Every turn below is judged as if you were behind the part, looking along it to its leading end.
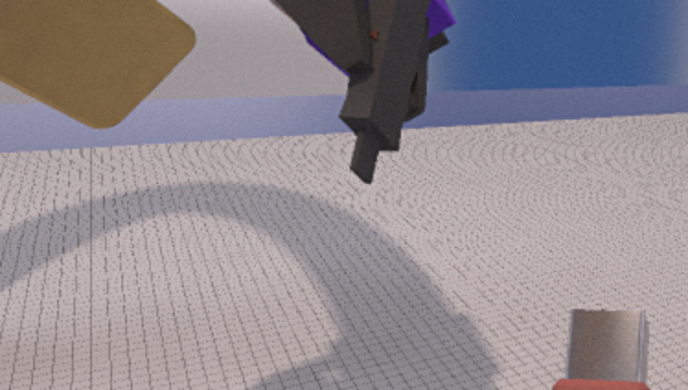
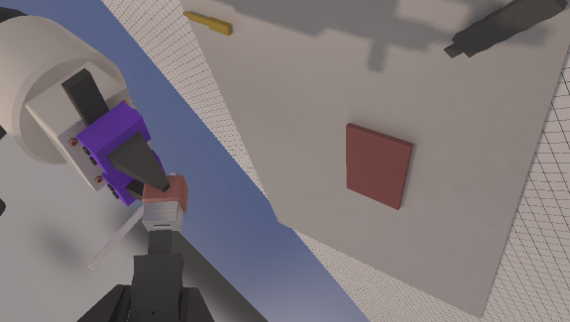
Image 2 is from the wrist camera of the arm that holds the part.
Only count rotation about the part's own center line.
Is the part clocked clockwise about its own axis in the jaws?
no

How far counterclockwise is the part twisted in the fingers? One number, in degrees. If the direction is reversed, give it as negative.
8
